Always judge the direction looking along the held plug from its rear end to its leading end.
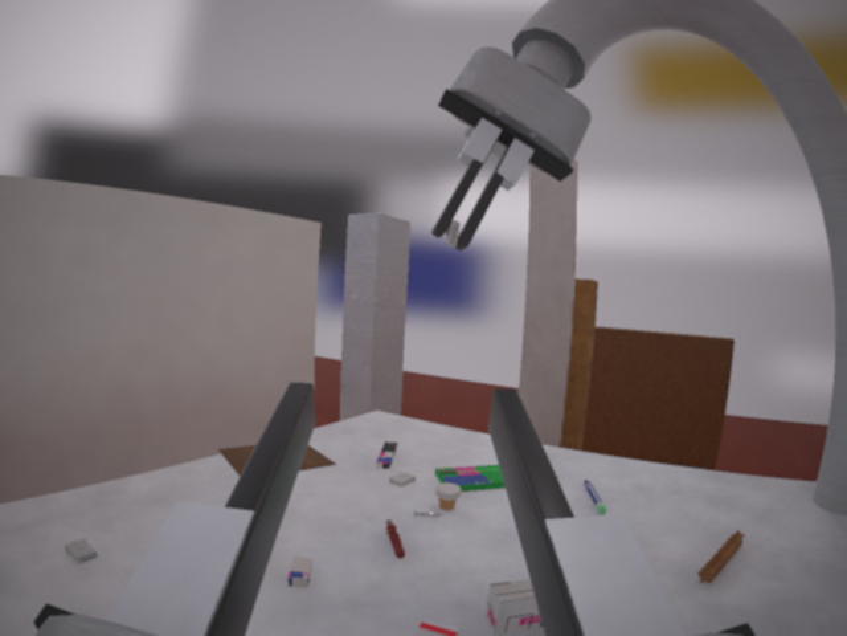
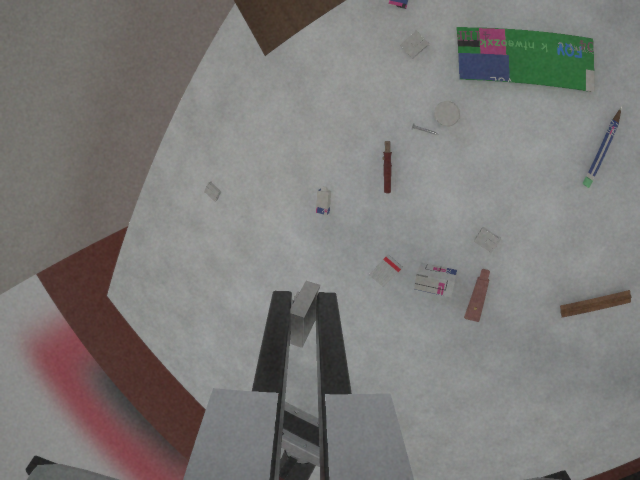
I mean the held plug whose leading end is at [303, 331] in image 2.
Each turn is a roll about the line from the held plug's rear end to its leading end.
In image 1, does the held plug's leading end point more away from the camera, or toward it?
Toward

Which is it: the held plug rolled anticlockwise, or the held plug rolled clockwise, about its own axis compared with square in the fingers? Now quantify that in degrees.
20° clockwise

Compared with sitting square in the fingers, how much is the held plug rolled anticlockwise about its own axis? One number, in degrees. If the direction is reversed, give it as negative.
-20
